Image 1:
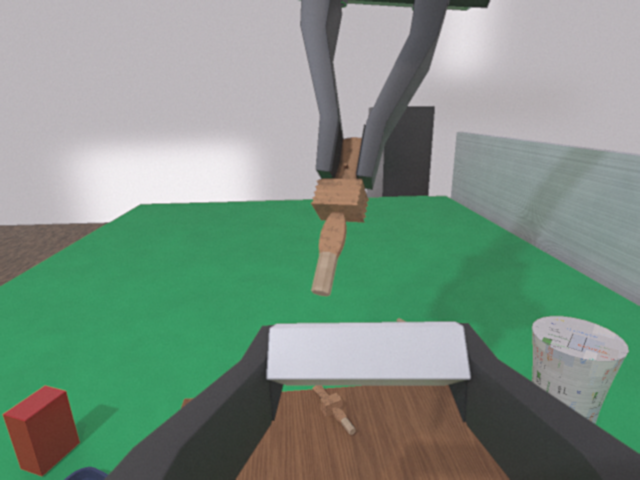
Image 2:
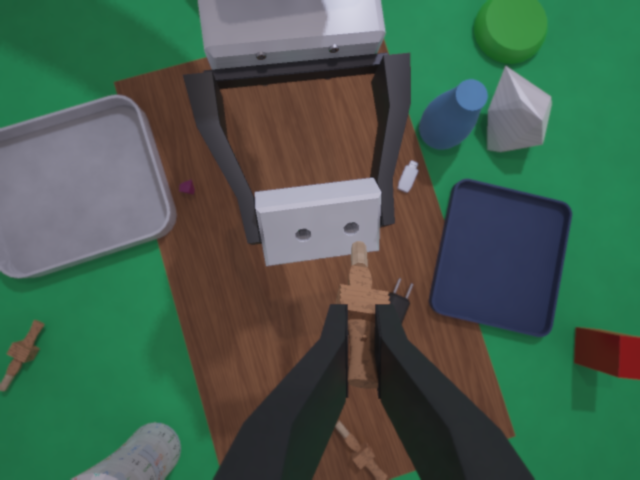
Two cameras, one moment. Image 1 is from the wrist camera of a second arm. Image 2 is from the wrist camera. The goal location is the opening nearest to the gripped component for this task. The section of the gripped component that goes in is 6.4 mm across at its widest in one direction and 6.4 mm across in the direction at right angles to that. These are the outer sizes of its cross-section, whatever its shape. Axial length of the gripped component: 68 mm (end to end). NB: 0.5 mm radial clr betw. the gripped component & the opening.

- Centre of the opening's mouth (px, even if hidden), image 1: [321, 332]
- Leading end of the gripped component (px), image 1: [320, 293]
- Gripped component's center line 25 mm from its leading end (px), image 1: [334, 230]
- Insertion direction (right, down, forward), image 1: [-0.01, 0.92, -0.40]
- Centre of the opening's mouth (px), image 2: [351, 228]
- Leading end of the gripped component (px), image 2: [358, 246]
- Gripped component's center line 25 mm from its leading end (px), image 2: [360, 286]
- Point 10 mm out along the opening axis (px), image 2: [356, 241]
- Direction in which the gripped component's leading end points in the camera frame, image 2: [0.06, -0.62, 0.79]
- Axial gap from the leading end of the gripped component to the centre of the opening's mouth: 13.8 mm
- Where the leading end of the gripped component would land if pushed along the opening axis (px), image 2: [352, 228]
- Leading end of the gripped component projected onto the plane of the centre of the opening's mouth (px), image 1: [320, 332]
